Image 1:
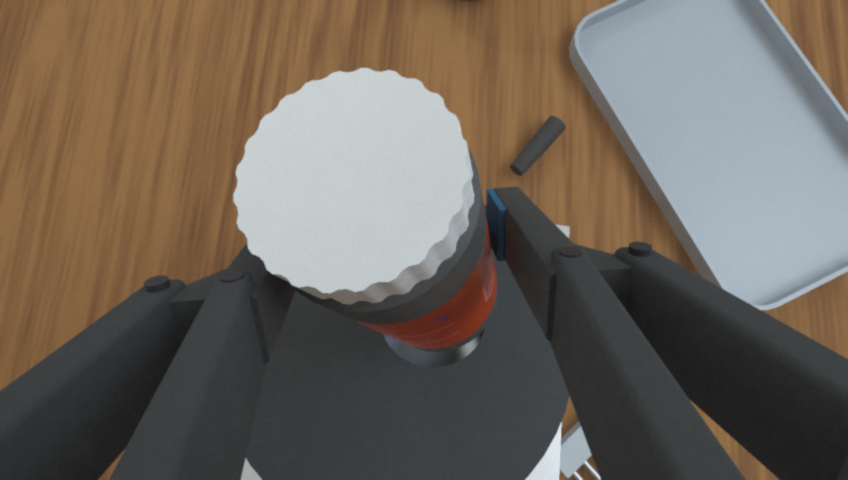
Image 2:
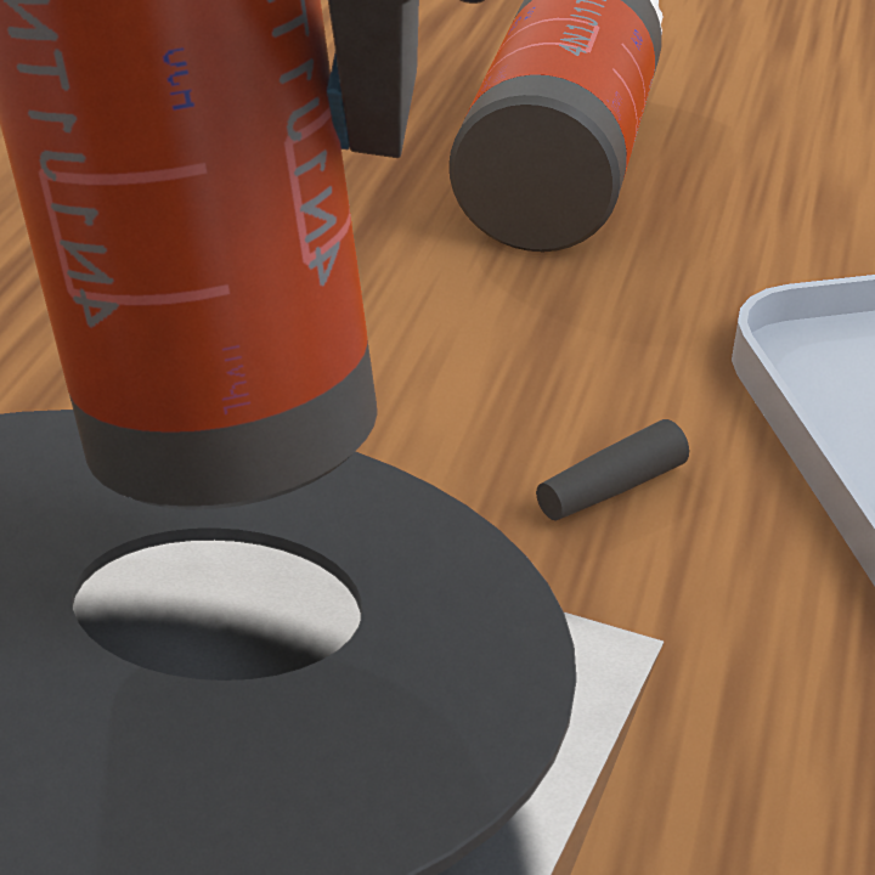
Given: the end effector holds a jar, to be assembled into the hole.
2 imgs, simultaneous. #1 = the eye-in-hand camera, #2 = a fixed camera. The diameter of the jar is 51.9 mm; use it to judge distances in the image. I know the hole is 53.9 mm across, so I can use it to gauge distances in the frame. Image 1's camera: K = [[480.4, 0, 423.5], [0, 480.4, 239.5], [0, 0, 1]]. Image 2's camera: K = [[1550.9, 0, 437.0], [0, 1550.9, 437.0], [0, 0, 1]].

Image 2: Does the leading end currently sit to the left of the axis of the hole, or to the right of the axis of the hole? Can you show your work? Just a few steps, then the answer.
Leading end at [233, 435], hole at [219, 598]
Gap along the axis ≈ 34.5 mm
Pushed straight in, it lands at [223, 601]
Its miss has a component of 4.6 px to the right
Scale that way ≈ 5.38 px/mm
Offset = 4.6 / 5.38 = 0.9 mm
Answer: Right
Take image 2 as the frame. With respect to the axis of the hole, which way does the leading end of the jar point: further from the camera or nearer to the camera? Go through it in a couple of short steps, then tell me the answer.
If it were straight, the jar would be seen about 64° from end-on
It's seen about 61° from end-on
Its back end leans 64 - 61 = 3° nearer to the camera, so its leading end points further from the camera
Answer: Further
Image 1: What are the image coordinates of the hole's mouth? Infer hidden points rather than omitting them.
[432, 312]
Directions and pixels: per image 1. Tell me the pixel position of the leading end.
[437, 291]
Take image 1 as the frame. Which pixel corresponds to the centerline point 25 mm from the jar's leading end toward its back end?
[427, 278]
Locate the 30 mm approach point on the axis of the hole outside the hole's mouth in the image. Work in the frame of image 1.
[434, 292]
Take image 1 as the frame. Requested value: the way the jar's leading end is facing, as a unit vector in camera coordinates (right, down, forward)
[0.18, 0.30, 0.94]
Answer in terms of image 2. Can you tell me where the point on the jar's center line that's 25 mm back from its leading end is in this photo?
[209, 308]
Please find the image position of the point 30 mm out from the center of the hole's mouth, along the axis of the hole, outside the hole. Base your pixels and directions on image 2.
[227, 455]
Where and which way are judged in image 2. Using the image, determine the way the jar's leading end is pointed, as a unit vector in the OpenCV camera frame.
[0.10, 0.86, 0.50]
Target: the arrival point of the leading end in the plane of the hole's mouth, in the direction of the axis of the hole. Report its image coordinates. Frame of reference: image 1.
[434, 314]
